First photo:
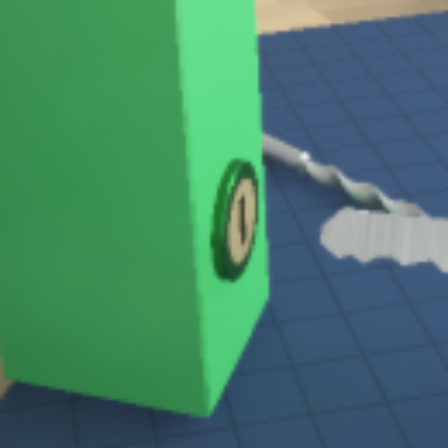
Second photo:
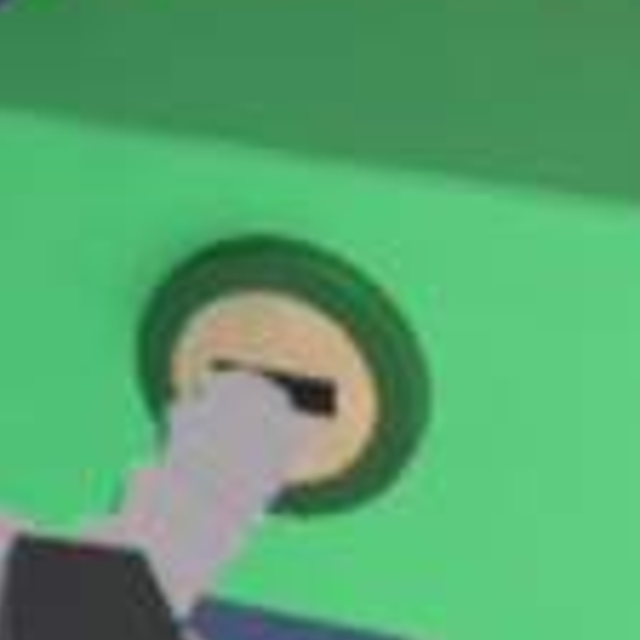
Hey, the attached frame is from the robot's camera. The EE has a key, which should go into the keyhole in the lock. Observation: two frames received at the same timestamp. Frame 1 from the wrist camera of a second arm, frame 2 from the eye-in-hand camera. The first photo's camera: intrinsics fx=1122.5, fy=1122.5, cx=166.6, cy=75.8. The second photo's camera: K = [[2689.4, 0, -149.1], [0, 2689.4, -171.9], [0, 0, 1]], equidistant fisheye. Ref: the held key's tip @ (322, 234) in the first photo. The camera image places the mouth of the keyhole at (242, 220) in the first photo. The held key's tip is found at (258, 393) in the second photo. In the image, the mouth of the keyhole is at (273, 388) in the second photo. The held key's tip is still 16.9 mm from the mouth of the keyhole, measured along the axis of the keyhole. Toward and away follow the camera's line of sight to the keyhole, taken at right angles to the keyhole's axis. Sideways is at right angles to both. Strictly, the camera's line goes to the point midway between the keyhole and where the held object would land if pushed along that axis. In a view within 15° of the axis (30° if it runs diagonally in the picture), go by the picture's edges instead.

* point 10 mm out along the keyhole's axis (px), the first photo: (298, 227)
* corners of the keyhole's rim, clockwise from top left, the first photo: (243, 193), (246, 239), (240, 248), (238, 201)
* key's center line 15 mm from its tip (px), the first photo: (418, 245)
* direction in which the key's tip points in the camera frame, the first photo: [-0.95, -0.07, 0.32]
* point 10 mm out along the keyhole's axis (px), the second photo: (216, 460)
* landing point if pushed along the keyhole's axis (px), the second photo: (354, 271)
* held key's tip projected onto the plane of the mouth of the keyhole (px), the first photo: (222, 221)
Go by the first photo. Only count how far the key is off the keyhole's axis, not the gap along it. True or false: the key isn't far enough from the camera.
True
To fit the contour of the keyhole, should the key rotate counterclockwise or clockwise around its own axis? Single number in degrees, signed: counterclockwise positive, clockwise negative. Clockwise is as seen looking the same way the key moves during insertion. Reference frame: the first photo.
27
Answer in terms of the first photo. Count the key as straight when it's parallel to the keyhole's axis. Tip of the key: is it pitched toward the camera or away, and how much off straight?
Toward, 2°
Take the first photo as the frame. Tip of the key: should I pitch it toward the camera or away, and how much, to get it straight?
Away, 2°
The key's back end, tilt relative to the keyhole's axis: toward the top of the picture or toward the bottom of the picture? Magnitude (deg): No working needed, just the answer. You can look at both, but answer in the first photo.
up, 1°
